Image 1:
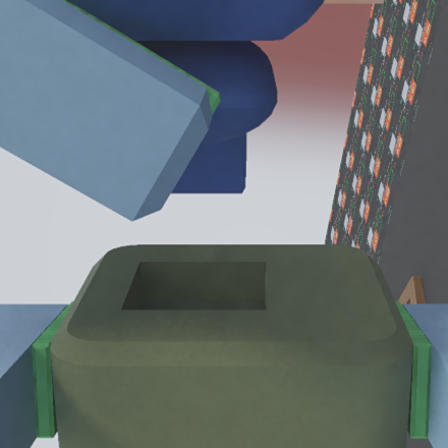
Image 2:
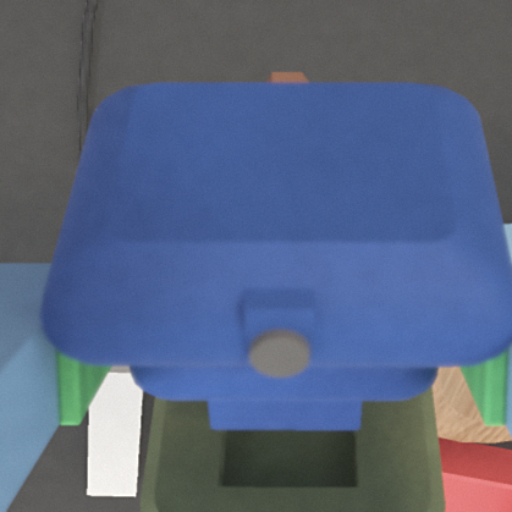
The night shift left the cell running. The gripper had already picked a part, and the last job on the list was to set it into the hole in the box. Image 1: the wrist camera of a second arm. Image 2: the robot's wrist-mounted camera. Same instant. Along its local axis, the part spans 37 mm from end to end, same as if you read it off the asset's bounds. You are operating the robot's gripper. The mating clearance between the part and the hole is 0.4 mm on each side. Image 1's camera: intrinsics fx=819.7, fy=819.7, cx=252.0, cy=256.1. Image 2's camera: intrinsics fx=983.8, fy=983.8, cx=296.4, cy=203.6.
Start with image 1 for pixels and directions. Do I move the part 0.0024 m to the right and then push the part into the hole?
Yes. It's already straight, so go ahead.
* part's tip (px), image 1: (178, 177)
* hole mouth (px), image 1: (198, 284)
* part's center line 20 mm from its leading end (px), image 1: (174, 23)
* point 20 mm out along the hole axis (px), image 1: (195, 143)
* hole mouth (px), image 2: (289, 428)
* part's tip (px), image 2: (286, 373)
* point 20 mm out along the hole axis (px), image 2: (287, 336)
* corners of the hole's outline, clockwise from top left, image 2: (226, 375), (353, 375), (358, 487), (217, 487)
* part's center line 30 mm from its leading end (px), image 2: (283, 201)
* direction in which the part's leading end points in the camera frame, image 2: [0.01, 0.75, 0.66]
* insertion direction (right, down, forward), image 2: [0.01, 0.75, 0.66]
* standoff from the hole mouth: 0.0153 m
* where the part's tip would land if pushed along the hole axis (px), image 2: (288, 442)
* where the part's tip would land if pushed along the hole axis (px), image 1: (181, 283)

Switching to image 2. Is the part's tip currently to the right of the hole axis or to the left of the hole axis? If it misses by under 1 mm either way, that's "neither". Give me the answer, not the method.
neither
